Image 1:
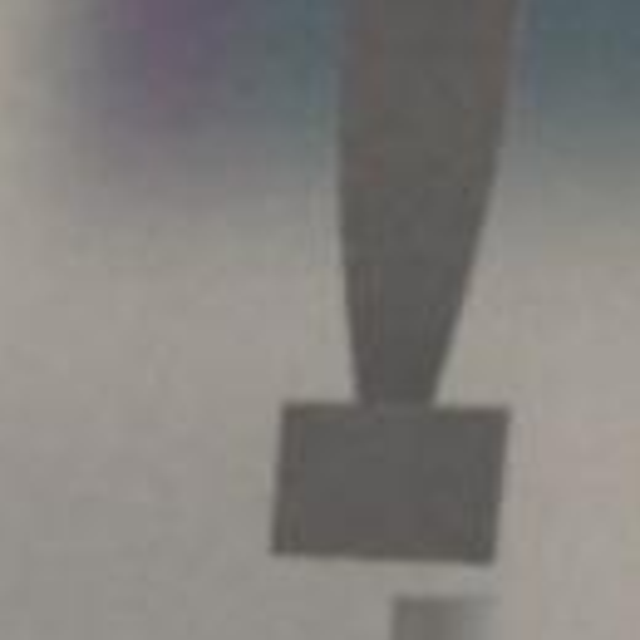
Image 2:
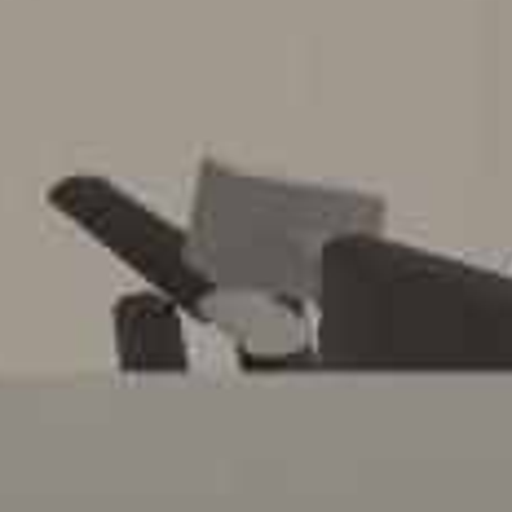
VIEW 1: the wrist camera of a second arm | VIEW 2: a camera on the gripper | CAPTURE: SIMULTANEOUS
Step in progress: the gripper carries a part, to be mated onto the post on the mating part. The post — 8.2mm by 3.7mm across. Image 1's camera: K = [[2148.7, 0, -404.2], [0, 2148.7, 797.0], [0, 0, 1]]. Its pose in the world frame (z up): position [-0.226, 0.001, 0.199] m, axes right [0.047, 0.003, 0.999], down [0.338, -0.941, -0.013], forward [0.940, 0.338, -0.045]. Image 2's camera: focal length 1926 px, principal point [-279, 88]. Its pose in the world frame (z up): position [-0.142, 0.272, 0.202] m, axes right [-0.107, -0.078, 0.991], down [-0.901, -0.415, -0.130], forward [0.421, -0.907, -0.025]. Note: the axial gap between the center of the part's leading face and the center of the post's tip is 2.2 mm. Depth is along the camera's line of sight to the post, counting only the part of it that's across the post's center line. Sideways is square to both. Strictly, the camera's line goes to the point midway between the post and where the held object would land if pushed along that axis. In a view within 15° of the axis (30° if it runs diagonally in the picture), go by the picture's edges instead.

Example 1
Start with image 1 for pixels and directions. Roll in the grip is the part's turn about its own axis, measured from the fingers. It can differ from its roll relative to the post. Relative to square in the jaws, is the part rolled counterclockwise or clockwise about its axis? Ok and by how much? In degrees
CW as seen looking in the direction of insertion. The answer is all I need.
clockwise, 10 degrees

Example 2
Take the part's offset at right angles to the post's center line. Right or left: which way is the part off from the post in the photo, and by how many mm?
Left, 5.1 mm

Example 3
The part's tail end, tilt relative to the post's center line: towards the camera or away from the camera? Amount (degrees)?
towards, 2 degrees

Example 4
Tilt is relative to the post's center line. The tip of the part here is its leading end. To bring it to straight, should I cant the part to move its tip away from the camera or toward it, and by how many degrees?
Tip toward the camera, 2°

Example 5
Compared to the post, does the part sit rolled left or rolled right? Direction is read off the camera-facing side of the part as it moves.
left

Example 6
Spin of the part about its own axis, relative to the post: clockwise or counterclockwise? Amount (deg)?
clockwise, 20 degrees

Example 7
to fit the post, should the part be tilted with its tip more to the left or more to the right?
right

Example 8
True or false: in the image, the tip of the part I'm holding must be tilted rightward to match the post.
True

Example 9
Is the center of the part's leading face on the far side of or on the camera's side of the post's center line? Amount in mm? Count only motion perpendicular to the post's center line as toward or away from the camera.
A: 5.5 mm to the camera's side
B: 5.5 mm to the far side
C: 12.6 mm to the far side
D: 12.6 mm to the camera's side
C

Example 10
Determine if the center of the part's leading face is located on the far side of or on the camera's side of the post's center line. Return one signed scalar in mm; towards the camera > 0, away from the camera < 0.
-12.6

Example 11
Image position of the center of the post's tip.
[450, 597]

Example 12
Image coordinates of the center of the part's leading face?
[380, 554]

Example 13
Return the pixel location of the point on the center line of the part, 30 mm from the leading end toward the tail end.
[418, 149]

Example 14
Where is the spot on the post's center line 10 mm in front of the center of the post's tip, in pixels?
[460, 455]

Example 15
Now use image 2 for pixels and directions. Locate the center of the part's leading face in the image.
[264, 220]

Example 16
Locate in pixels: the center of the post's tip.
[279, 338]

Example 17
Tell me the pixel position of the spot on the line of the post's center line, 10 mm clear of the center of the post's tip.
[308, 358]

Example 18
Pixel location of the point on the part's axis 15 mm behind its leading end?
[311, 249]

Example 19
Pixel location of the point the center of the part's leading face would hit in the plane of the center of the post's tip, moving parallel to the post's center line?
[258, 216]

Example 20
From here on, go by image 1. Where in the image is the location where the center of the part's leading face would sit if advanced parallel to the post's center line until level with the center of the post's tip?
[378, 582]

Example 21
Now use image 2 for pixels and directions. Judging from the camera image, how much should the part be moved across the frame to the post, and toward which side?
2.6 mm toward the right

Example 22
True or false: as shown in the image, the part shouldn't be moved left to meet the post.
True
